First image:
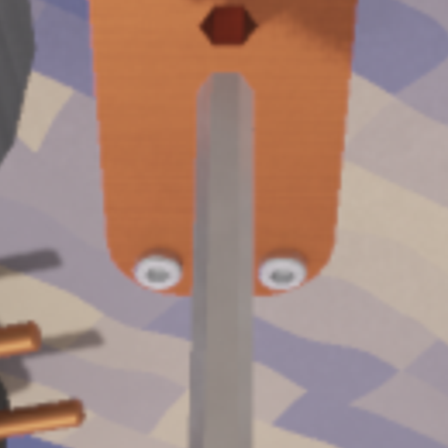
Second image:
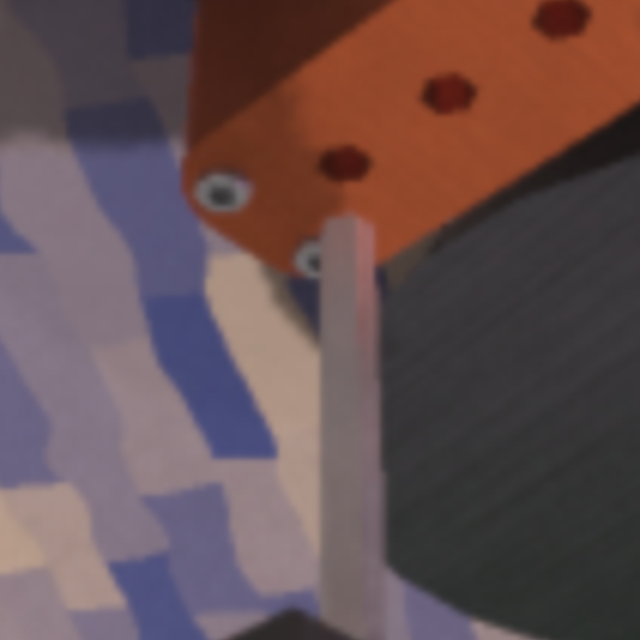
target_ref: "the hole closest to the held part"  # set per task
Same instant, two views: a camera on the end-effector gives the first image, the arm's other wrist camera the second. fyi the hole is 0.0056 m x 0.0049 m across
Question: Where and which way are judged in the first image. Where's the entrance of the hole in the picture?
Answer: (228, 26)

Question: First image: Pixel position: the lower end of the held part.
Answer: (225, 89)

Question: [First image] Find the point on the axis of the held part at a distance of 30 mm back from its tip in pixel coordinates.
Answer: (222, 353)

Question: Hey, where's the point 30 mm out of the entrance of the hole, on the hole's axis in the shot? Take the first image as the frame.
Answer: (225, 273)

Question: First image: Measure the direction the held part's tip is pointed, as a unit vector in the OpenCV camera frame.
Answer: [0.04, -0.82, 0.57]

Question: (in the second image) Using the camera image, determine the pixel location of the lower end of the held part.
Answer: (347, 229)

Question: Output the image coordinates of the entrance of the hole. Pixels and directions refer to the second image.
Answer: (344, 164)

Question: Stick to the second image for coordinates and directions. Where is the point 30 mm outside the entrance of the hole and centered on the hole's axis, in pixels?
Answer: (349, 424)

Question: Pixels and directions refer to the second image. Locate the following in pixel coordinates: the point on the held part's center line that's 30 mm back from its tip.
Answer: (351, 513)

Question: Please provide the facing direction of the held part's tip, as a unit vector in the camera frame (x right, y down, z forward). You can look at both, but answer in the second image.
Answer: [0.04, -0.66, 0.75]

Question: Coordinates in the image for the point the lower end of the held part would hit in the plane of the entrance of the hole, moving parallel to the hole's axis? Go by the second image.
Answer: (345, 165)

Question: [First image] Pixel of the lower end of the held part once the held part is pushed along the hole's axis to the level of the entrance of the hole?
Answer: (226, 26)

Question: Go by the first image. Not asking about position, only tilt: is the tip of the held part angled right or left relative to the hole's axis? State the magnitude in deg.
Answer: 0°
